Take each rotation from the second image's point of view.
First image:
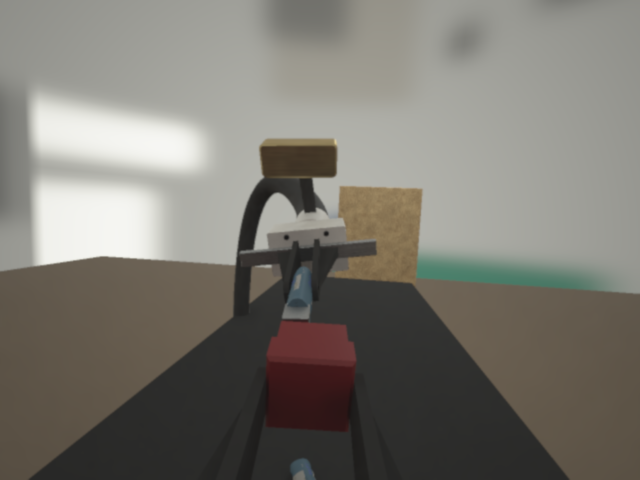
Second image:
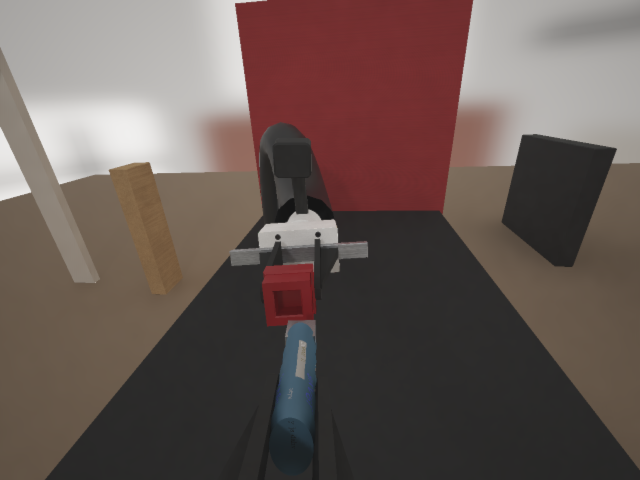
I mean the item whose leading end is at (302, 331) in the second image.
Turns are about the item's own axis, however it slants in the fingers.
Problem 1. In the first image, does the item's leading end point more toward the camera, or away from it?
toward
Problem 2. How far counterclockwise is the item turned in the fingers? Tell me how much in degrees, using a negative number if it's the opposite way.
6.9
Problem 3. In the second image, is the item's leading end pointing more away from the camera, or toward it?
away
